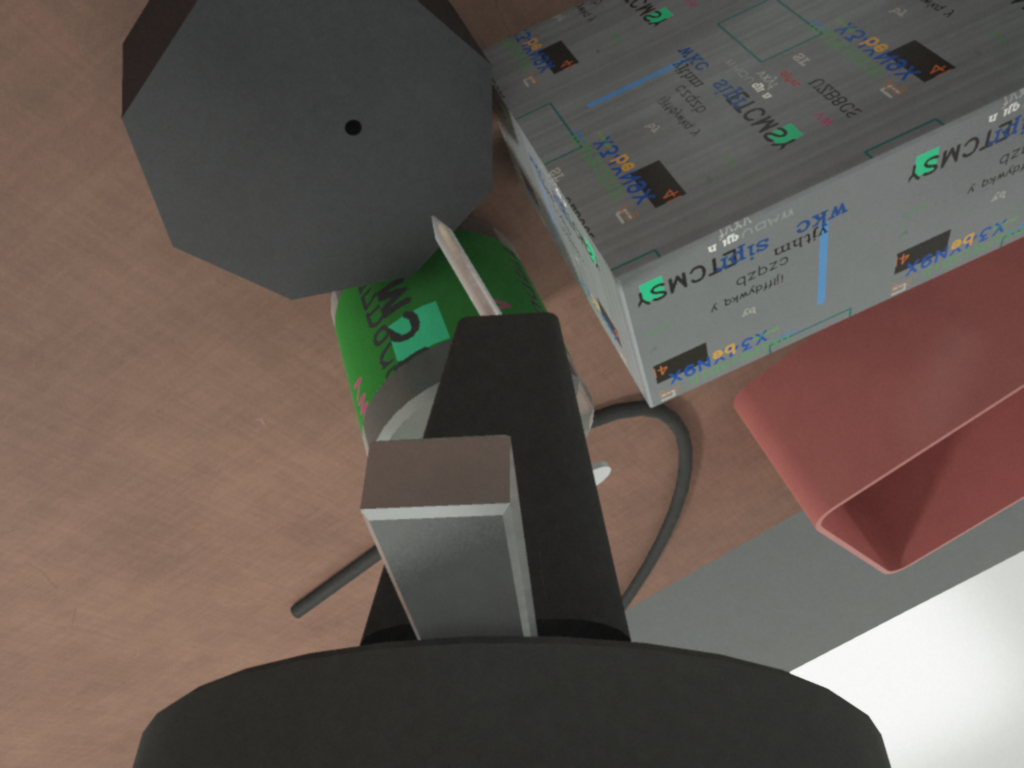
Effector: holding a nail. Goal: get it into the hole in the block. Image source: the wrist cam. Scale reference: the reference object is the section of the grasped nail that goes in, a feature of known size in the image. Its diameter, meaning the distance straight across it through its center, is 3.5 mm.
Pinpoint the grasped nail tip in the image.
(432, 216)
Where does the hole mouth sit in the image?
(353, 127)
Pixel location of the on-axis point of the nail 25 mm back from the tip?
(488, 310)
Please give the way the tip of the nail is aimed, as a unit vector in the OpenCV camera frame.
[-0.44, -0.77, 0.46]
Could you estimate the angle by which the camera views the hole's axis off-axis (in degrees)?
29.9°
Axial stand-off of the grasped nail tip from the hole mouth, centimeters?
3.54 cm
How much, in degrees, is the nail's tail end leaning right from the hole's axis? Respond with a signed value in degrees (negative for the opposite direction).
6.3
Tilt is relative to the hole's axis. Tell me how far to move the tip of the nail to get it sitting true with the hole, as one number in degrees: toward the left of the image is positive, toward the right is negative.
-6.3°
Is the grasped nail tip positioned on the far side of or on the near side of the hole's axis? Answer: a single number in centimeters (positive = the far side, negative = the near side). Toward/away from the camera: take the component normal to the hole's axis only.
0.28
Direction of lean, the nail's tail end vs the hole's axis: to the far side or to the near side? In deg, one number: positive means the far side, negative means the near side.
11.3
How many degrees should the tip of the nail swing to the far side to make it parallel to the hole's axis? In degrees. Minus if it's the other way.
11.3
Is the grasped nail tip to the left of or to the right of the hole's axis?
right
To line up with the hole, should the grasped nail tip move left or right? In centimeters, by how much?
left, 0.84 cm
